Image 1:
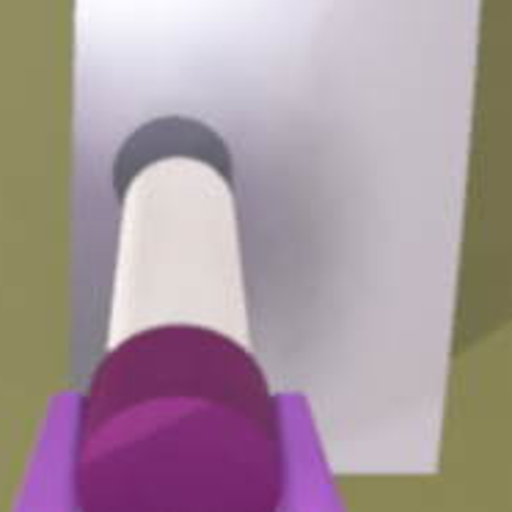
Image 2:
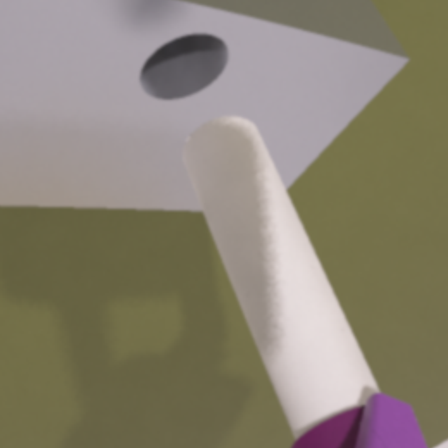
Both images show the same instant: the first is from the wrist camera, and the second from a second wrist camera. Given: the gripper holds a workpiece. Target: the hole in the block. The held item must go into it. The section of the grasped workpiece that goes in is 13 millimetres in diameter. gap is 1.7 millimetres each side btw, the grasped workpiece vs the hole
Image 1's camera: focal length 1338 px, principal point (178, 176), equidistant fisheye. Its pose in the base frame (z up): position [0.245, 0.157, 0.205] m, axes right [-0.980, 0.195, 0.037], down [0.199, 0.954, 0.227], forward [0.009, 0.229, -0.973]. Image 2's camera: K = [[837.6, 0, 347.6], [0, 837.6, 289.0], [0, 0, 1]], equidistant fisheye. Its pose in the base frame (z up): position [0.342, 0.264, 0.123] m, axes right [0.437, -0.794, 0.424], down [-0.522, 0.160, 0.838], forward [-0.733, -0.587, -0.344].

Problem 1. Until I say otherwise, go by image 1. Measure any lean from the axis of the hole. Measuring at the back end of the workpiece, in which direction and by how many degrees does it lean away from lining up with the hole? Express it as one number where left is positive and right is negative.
+2°

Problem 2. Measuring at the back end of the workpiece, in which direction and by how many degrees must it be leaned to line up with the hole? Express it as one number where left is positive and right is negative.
-2°

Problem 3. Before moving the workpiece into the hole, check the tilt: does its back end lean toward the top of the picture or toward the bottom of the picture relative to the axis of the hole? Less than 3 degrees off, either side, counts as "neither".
down

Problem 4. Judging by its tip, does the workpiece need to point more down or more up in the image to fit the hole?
down
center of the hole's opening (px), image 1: (173, 176)
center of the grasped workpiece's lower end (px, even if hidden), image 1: (178, 207)
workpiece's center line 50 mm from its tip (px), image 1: (178, 394)
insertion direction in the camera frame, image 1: [-0.04, -0.23, 0.97]
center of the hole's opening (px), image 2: (184, 67)
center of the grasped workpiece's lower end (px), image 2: (218, 141)
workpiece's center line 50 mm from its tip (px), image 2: (337, 414)
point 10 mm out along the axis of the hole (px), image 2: (204, 109)
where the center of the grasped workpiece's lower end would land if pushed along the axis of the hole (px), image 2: (184, 67)
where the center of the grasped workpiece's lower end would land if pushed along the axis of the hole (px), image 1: (174, 175)
